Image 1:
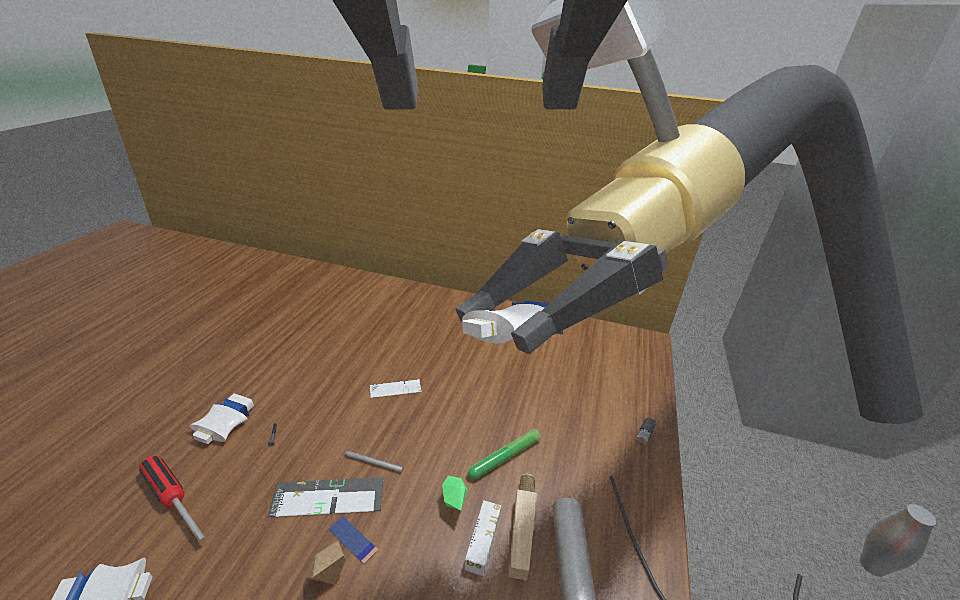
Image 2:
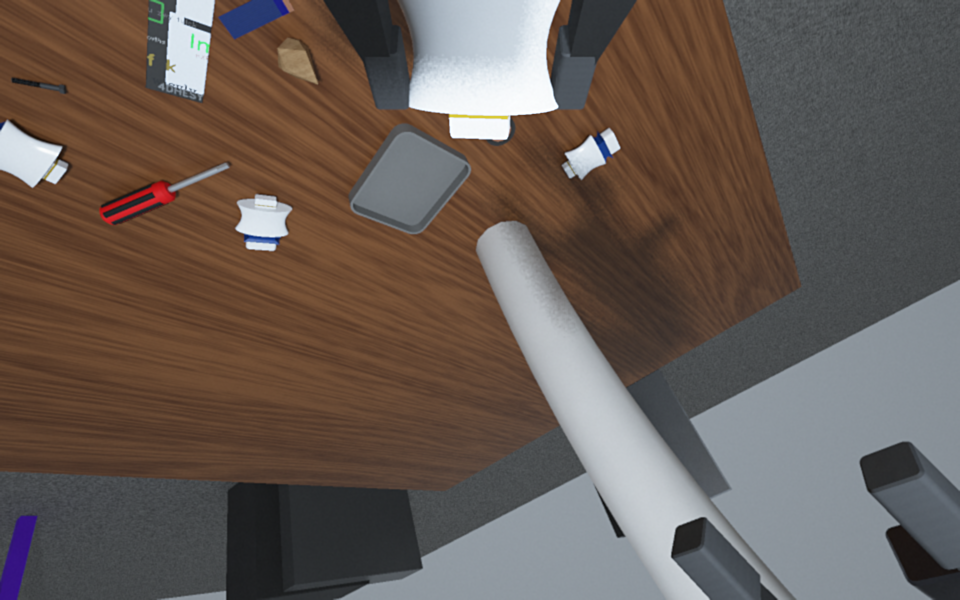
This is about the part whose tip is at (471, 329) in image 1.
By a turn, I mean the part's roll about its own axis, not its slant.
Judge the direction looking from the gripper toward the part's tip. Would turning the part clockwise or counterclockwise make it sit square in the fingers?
Counterclockwise
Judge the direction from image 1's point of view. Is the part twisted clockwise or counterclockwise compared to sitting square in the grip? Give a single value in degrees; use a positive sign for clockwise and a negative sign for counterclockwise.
-8
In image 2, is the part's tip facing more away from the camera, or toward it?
Away
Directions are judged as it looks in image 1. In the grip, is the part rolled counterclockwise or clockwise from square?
Counterclockwise
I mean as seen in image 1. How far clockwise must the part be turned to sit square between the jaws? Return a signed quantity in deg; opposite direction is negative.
8
